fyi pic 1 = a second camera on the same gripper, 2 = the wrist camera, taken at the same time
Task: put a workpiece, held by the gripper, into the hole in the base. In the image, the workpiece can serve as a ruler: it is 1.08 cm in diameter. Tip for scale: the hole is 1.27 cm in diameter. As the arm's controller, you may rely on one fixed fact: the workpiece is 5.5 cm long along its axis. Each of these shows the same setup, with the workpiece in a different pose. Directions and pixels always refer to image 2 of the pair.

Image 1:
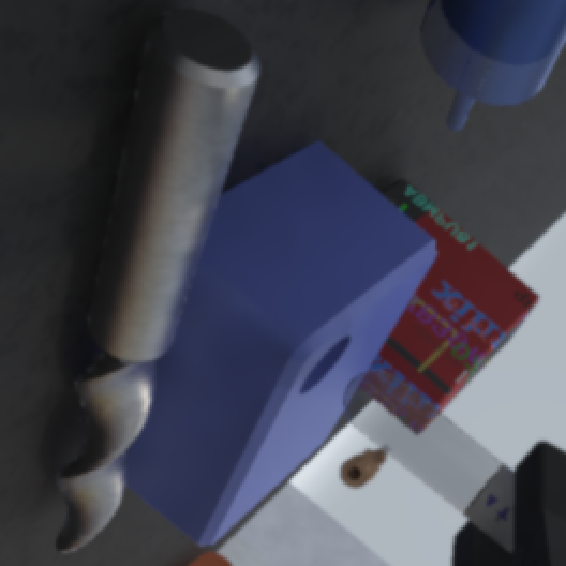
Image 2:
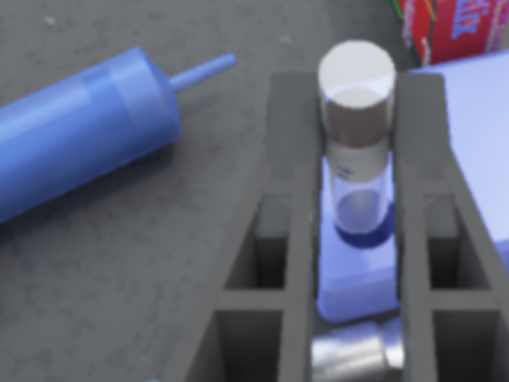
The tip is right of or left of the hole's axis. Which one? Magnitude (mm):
1 mm left

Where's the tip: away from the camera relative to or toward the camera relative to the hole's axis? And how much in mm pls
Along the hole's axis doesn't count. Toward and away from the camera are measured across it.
1 mm toward

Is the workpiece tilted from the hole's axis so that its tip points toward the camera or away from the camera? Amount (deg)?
2 deg toward
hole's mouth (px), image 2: x=365, y=218
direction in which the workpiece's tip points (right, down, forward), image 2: [0.01, 0.47, 0.88]

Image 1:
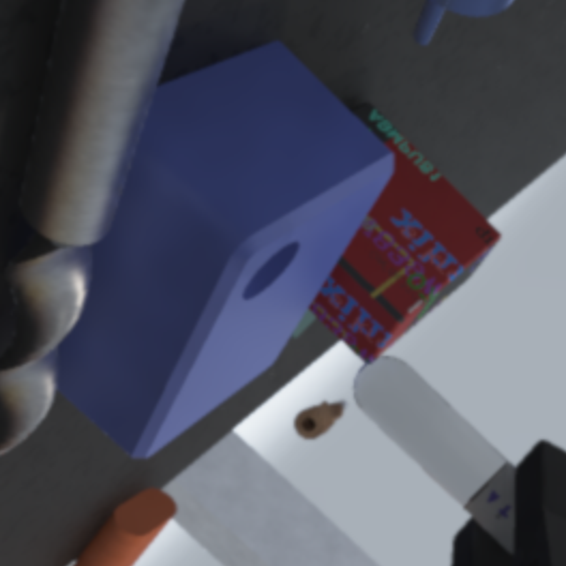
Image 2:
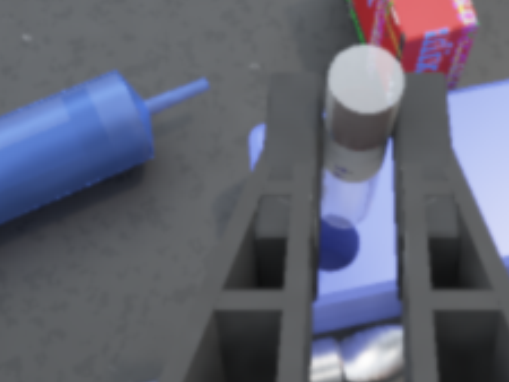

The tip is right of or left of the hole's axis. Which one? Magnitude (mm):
1 mm right

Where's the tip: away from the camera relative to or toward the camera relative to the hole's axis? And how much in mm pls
1 mm away

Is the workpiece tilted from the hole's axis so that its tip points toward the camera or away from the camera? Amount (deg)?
0 deg
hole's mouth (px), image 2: x=330, y=242
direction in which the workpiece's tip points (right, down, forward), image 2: [-0.07, 0.44, 0.90]

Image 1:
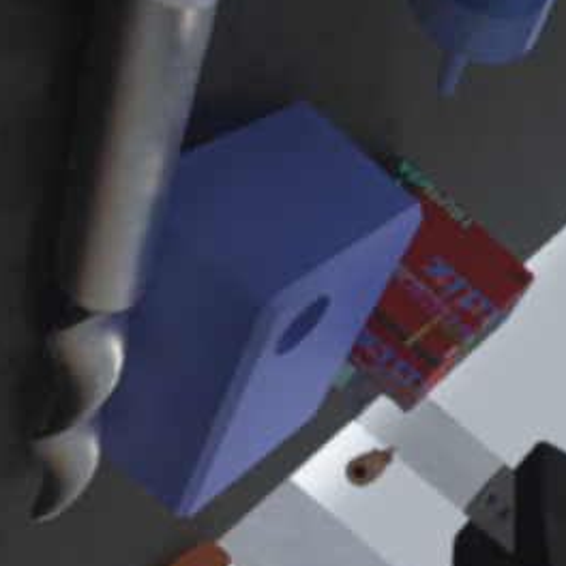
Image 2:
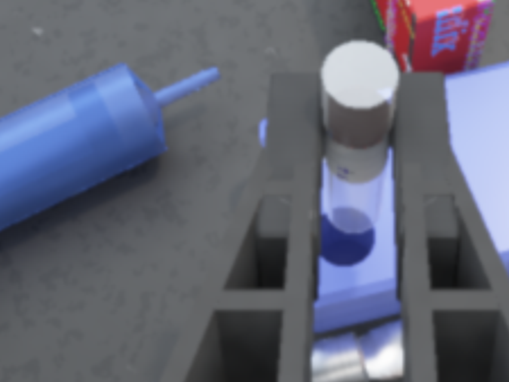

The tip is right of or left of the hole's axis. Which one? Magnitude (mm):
2 mm right

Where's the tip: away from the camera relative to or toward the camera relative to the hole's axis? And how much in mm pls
1 mm away

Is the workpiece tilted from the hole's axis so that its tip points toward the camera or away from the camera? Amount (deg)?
4 deg toward
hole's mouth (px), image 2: x=344, y=236
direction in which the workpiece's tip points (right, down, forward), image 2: [-0.02, 0.47, 0.88]
